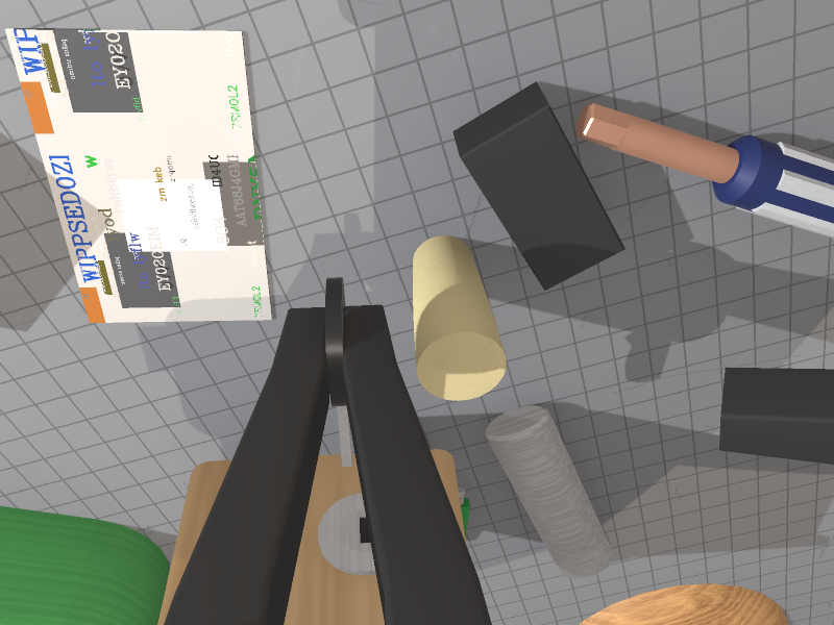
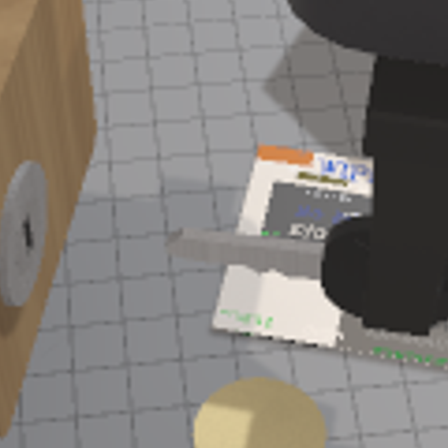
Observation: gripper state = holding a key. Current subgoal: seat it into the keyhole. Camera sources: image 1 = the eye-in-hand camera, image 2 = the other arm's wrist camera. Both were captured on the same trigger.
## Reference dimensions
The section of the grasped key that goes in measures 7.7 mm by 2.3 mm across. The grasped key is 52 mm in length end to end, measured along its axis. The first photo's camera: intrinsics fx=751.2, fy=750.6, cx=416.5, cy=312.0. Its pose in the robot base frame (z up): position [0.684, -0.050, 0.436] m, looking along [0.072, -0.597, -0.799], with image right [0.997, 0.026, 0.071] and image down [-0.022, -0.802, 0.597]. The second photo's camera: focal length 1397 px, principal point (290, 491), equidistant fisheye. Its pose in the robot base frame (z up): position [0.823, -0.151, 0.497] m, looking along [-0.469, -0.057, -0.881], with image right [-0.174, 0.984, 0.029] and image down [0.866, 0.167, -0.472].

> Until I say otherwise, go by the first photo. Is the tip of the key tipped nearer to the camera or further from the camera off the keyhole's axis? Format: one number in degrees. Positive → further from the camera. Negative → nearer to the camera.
1

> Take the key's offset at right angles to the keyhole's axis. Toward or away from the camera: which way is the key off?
Away from the camera

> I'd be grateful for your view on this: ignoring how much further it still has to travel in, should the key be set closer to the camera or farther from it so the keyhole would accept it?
closer

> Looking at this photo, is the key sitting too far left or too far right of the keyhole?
It's sitting too far left.

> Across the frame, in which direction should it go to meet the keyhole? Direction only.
right
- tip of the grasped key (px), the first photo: (347, 462)
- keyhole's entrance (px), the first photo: (365, 529)
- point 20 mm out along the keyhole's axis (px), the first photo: (362, 479)
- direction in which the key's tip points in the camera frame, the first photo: [0.00, 0.79, 0.62]
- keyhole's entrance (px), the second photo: (27, 234)
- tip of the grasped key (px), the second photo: (166, 244)
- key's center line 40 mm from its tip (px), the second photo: (399, 272)
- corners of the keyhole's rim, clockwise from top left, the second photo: (27, 213), (32, 243), (28, 256), (22, 226)
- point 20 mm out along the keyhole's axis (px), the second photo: (141, 248)
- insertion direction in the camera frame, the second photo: [-0.99, -0.14, 0.05]
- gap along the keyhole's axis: 23.6 mm
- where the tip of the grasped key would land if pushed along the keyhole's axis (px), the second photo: (34, 228)
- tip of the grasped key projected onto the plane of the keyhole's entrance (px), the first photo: (352, 523)

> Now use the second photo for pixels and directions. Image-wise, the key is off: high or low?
High

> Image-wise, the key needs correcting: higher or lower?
Lower
